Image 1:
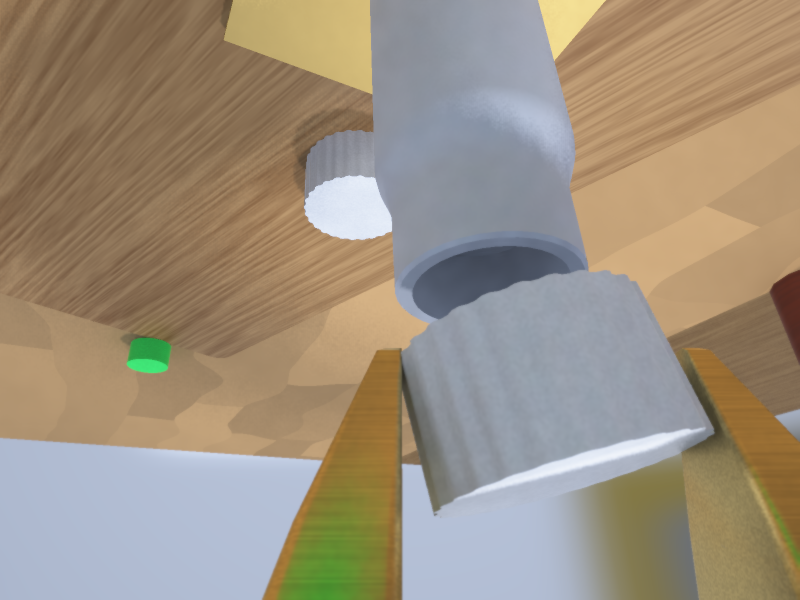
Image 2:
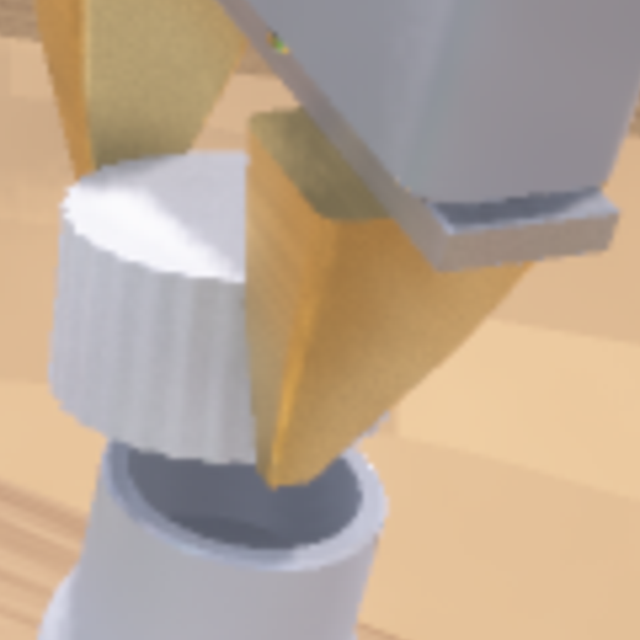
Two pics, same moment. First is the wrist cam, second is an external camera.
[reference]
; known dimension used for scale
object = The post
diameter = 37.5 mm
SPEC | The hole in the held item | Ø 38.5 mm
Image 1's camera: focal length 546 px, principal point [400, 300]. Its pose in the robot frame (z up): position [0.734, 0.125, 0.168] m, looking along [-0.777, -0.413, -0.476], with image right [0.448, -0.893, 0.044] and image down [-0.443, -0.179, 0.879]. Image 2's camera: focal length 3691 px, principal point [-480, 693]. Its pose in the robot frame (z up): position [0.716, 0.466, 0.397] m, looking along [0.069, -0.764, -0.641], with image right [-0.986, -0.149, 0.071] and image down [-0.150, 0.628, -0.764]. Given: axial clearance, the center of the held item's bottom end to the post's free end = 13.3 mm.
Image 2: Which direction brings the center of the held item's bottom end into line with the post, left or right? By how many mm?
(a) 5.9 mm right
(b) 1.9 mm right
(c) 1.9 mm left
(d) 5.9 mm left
a

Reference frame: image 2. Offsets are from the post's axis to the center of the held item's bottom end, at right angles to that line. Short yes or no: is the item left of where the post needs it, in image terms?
Yes

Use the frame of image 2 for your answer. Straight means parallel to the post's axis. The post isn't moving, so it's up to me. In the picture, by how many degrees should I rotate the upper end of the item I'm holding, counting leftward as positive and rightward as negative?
-6.5°

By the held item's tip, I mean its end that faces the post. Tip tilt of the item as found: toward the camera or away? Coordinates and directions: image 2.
As found, the tip is tilted 9.1° toward the camera.

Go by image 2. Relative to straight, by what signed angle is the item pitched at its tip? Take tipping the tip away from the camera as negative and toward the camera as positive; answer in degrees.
+9.1°

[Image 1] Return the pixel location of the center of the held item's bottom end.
[516, 339]

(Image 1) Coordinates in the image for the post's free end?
[490, 290]

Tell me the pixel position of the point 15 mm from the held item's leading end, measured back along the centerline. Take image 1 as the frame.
[547, 421]

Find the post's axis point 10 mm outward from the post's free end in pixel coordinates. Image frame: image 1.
[496, 336]

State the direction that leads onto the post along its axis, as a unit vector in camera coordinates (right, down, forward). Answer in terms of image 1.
[-0.04, -0.88, 0.48]

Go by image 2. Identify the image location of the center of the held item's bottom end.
[218, 390]

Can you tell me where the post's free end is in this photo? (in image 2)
[244, 477]

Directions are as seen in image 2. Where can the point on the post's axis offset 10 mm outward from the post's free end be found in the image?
[259, 415]

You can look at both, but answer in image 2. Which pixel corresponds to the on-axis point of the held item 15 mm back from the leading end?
[230, 282]

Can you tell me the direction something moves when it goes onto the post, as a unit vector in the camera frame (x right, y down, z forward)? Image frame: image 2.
[-0.07, 0.76, 0.64]

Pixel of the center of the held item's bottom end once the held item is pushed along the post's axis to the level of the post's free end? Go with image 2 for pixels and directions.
[198, 473]

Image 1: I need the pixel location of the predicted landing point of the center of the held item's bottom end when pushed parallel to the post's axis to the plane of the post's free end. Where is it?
[506, 275]

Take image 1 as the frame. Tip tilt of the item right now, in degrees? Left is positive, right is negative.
+10.9°

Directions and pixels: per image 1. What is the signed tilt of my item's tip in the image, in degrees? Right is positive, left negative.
-10.9°
